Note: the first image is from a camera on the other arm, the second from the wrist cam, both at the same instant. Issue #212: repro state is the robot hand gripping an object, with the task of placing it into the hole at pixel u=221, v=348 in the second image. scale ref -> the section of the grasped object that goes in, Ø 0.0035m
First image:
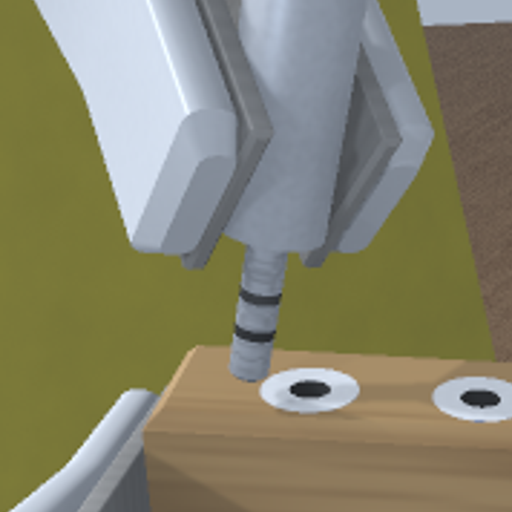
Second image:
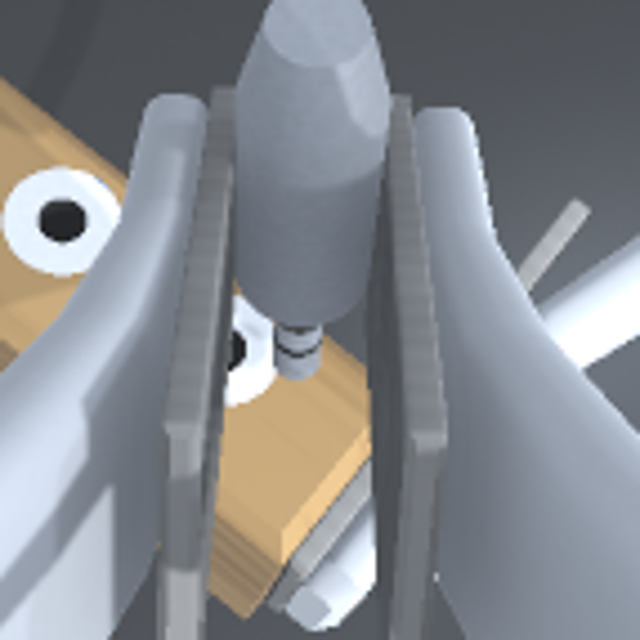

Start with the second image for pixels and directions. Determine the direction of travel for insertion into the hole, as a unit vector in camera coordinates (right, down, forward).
[-0.22, 0.47, 0.86]
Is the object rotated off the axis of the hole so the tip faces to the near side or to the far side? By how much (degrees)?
Near side, 3°
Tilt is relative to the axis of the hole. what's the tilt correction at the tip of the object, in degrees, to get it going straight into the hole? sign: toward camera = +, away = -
-3°
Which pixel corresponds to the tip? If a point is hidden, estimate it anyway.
(296, 362)
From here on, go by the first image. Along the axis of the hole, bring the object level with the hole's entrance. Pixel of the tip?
(249, 396)
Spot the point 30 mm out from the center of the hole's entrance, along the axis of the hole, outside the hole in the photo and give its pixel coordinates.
(301, 51)
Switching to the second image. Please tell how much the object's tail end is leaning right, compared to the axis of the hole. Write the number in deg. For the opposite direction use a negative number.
-10
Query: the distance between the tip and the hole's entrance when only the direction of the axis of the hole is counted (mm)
2.1 mm
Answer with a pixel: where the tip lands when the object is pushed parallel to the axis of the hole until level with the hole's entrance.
(291, 372)
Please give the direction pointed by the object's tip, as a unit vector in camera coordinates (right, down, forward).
[-0.07, 0.57, 0.82]
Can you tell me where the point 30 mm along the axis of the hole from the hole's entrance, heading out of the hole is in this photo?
(289, 169)
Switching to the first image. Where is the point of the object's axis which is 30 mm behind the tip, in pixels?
(300, 34)
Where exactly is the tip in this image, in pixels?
(248, 375)
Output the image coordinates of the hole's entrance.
(310, 389)
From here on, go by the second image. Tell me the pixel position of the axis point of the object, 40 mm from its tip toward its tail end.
(317, 29)
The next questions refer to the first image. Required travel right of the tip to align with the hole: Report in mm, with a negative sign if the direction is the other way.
5.5
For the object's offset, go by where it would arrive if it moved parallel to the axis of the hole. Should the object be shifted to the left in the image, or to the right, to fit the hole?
It should be shifted to the right.
